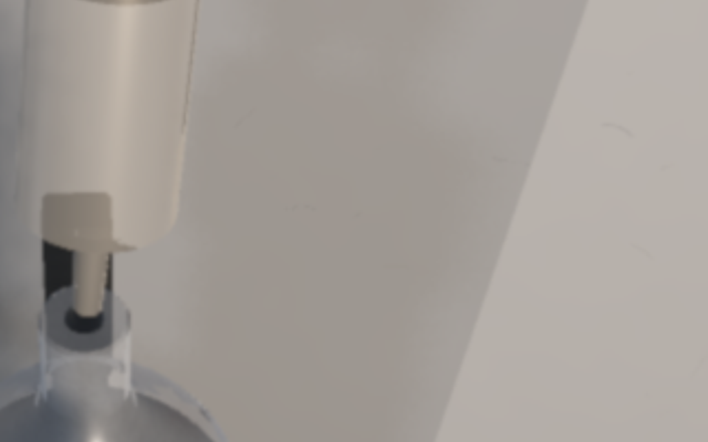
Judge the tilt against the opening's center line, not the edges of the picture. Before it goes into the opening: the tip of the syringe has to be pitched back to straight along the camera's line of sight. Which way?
Away from the lens
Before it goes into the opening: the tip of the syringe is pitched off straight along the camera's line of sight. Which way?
Toward the lens
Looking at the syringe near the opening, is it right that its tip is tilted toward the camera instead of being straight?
Yes
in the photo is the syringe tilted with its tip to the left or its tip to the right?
left
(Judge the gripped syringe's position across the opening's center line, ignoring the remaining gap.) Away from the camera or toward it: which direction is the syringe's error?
Toward the camera.
